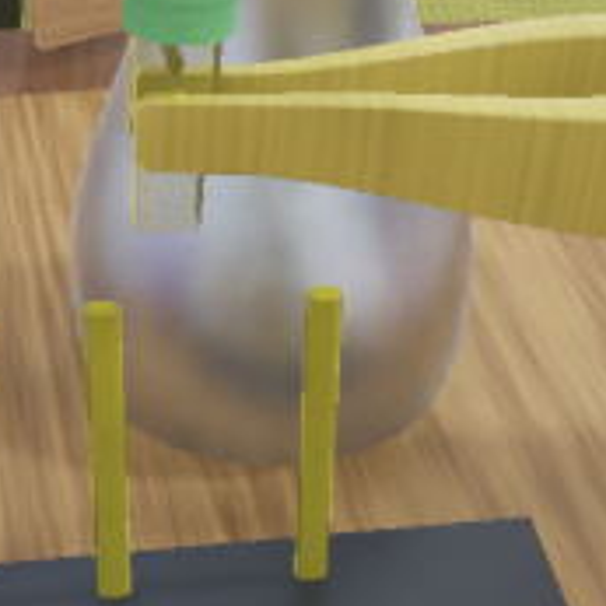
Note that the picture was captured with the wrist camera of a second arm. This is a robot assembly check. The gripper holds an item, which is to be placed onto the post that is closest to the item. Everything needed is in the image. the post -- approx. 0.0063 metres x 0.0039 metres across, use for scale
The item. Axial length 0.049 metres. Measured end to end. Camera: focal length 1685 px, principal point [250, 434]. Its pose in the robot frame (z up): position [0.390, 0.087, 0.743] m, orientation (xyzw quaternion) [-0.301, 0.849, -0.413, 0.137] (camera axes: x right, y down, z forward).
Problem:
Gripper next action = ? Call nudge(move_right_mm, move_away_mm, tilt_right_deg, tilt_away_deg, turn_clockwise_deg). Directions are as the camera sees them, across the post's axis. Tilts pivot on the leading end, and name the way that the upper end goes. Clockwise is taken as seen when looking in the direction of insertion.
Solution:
nudge(-10.9, -0.5, -4, -2, 1)

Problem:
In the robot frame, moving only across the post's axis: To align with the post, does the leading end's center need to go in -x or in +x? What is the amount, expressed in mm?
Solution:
7.6 mm +x

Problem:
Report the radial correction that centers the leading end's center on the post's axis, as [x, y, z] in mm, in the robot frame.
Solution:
[7.6, 7.8, 0.0]

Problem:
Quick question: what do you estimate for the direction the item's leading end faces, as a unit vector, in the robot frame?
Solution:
[0.03, 0.08, -1.00]

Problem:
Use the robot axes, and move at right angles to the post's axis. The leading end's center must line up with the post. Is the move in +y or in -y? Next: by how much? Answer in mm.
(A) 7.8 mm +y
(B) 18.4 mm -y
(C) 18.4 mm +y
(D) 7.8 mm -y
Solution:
A

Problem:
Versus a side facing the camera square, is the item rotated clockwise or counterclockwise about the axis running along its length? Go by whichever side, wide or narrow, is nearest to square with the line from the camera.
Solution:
counterclockwise
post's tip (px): [101, 304]
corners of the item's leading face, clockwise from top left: [130, 210], [193, 210], [200, 234], [135, 234]
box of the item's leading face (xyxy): [130, 210, 200, 234]
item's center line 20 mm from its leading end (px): [173, 107]
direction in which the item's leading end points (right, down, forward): [-0.09, 0.80, 0.59]

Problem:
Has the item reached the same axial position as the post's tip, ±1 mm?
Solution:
no
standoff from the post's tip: 15.1 mm
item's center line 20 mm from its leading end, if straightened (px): [163, 109]
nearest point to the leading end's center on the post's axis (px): [97, 225]
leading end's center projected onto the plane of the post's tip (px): [166, 300]
